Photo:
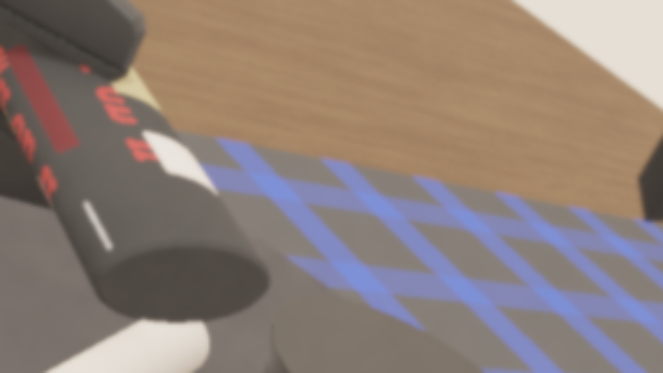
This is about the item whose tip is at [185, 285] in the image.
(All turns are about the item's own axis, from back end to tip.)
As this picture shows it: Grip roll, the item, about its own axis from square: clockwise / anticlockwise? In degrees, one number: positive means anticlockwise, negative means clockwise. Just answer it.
+8.0
